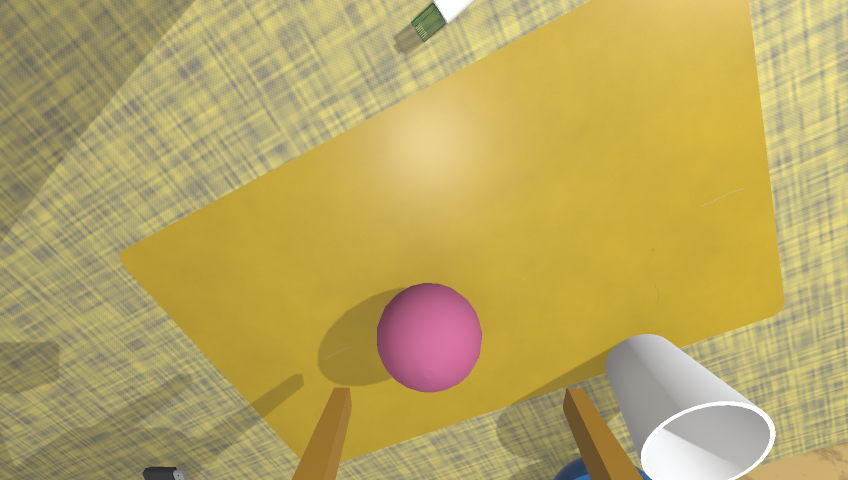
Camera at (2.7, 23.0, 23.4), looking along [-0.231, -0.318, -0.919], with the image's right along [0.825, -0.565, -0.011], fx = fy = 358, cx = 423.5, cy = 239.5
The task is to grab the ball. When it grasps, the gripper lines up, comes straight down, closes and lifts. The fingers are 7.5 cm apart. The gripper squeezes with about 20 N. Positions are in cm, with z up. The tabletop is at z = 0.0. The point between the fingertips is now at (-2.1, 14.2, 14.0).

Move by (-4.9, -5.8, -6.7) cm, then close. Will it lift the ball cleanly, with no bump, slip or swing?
No

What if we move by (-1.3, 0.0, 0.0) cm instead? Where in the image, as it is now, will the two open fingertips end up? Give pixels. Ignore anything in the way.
(322, 411) and (530, 413)

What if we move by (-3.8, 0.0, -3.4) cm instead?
(301, 372) and (462, 373)
